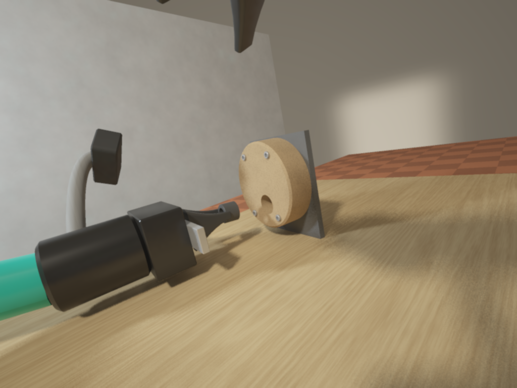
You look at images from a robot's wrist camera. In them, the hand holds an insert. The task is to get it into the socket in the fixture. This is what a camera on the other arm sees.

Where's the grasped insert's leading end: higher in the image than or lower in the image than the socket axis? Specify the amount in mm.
higher, 5 mm
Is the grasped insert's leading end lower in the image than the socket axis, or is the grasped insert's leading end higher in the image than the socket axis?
higher
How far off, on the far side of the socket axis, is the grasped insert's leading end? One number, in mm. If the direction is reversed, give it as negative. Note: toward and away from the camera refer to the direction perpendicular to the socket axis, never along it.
19
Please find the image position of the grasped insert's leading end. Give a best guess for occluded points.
(235, 210)
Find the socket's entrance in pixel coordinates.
(266, 204)
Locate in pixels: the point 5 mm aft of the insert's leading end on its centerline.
(231, 211)
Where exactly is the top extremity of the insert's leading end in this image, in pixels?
(232, 201)
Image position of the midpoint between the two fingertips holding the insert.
(225, 213)
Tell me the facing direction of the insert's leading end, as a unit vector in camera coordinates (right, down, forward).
[0.84, -0.21, 0.50]
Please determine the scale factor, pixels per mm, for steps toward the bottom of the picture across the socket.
1.0
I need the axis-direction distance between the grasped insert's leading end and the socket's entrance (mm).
27 mm
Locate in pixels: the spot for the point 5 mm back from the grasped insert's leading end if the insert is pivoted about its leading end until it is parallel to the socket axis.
(231, 211)
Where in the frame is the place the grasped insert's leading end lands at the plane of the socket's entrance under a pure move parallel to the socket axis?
(256, 203)
